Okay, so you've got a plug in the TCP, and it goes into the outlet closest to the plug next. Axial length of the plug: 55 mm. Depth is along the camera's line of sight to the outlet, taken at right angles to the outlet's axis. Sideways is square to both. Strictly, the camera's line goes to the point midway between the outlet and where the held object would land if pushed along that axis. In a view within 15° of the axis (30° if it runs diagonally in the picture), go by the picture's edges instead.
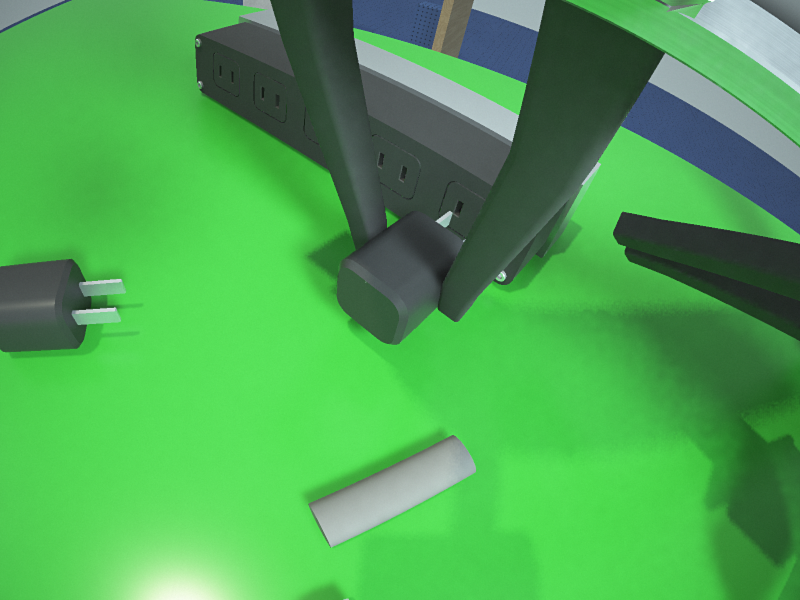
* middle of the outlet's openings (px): [470, 217]
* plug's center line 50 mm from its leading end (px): [375, 298]
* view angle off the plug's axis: 44 degrees
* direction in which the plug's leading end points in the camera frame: [0.63, -0.55, 0.55]
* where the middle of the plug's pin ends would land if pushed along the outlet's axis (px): [477, 214]
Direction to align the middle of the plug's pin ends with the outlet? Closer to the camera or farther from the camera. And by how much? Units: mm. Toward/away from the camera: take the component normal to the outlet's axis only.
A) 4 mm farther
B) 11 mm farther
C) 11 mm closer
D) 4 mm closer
A
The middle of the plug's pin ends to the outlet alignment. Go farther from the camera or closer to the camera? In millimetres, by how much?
farther, 4 mm
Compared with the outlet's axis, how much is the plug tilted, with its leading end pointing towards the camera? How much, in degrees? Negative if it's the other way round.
2
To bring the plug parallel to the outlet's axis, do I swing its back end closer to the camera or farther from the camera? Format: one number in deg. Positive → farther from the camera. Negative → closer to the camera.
-2
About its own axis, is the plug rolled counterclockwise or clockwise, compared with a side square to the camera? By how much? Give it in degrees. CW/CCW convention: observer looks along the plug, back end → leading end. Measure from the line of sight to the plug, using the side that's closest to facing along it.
counterclockwise, 23 degrees
